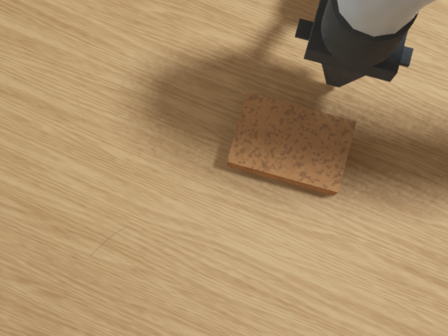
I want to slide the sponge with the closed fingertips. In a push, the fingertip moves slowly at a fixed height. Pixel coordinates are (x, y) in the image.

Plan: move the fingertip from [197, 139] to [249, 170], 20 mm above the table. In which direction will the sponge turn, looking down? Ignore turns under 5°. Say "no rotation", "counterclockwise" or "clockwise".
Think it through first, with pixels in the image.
In the image, it goes mostly right.
The center of mass is at [290, 144].
The push's line passes below the center of mass.
Pushing right, below the center of mass, turns it counterclockwise.
Answer: counterclockwise
